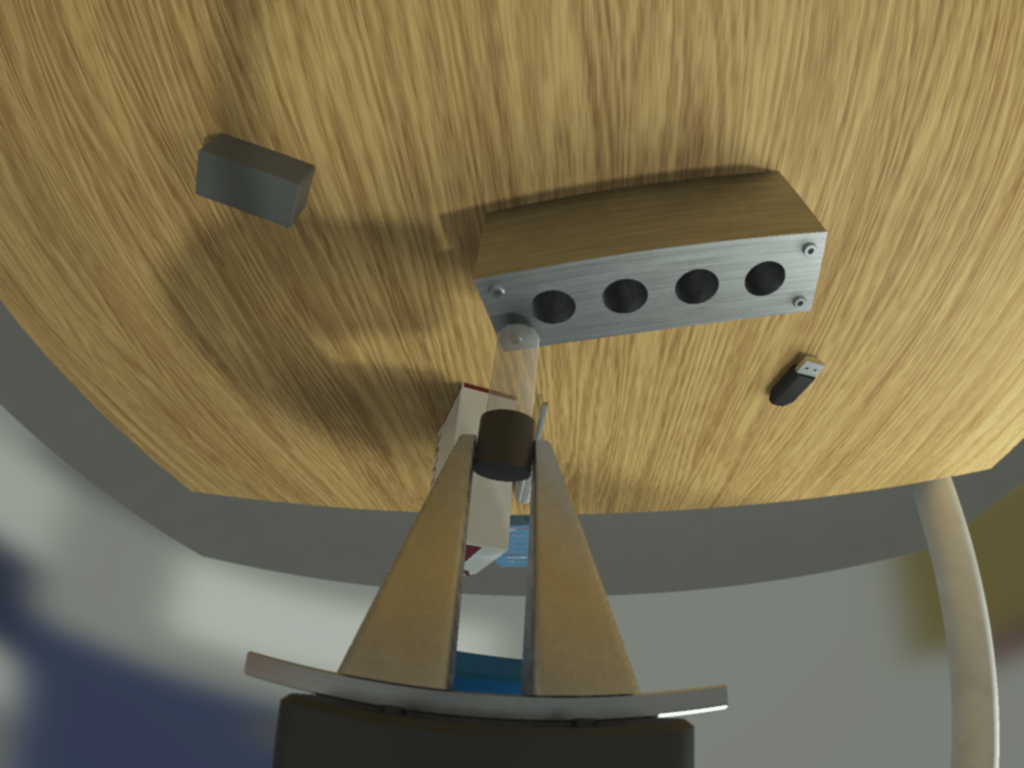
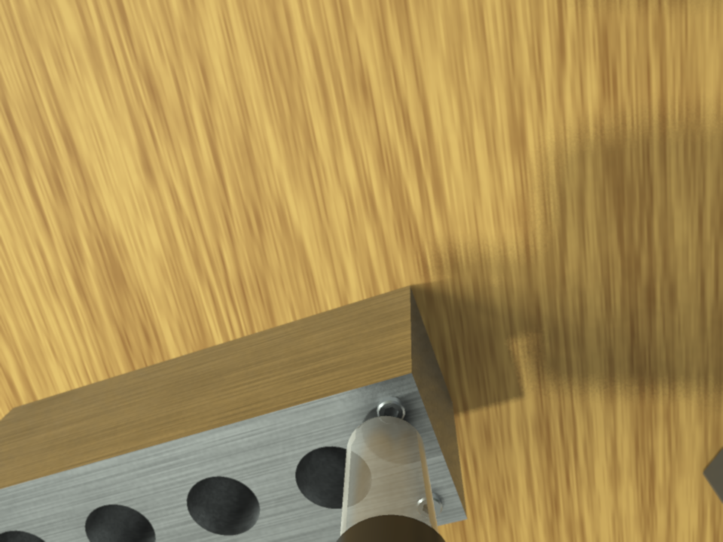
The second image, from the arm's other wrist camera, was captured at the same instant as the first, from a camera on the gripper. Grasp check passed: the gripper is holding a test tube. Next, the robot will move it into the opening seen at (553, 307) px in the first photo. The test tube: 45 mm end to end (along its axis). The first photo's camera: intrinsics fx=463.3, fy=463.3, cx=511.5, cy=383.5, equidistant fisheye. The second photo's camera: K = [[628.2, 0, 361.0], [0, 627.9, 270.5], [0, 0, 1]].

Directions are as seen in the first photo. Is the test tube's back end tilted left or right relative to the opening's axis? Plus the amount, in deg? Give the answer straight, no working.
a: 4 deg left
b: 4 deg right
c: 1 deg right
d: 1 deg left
a
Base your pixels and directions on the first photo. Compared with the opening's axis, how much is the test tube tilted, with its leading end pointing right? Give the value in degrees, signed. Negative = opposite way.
+4
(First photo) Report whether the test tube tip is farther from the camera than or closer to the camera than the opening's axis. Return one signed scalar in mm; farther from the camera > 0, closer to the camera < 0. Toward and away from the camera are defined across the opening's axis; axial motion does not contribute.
+9
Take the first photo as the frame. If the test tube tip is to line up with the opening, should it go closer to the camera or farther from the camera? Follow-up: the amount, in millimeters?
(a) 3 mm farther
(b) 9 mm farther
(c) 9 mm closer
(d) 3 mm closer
c
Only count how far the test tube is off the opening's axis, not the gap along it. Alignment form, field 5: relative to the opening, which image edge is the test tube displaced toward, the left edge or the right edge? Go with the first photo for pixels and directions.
Left edge
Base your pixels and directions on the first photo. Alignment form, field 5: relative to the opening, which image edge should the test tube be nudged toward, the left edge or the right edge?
Right edge
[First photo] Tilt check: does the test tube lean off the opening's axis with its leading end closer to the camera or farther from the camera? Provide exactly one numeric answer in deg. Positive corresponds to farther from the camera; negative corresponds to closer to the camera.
-8
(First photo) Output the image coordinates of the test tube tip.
(518,335)
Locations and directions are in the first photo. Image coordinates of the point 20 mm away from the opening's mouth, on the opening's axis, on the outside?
(553,356)
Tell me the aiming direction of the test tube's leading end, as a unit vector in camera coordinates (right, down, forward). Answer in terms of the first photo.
[0.11, -0.86, 0.50]
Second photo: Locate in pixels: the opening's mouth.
(333,478)
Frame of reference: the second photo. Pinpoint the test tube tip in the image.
(385,449)
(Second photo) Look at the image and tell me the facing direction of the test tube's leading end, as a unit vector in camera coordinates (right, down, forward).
[0.02, -0.22, 0.97]
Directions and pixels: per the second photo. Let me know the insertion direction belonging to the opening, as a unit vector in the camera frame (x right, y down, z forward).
[0.06, -0.36, 0.93]
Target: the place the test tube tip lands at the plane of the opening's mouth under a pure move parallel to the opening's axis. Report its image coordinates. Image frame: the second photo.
(386,435)
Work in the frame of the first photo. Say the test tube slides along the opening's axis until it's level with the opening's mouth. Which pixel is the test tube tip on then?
(519,326)
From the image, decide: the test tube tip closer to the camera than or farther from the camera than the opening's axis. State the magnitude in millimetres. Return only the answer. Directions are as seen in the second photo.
Closer, 10 mm
